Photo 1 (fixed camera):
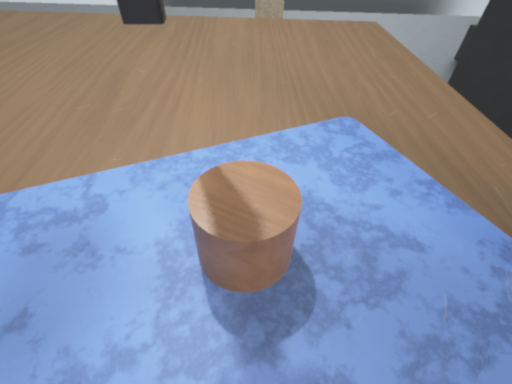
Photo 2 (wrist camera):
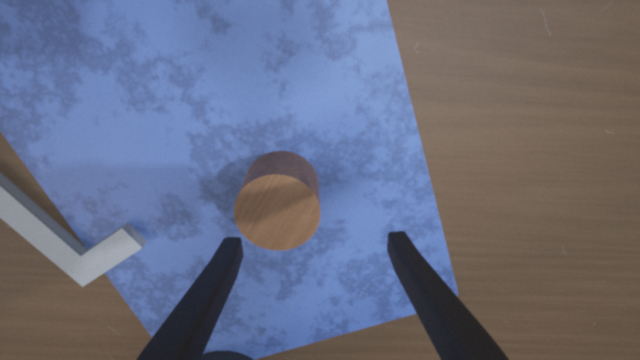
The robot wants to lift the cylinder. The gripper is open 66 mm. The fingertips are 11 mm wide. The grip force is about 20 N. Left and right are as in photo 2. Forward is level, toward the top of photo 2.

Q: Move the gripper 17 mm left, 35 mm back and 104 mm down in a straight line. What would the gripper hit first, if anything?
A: The cylinder
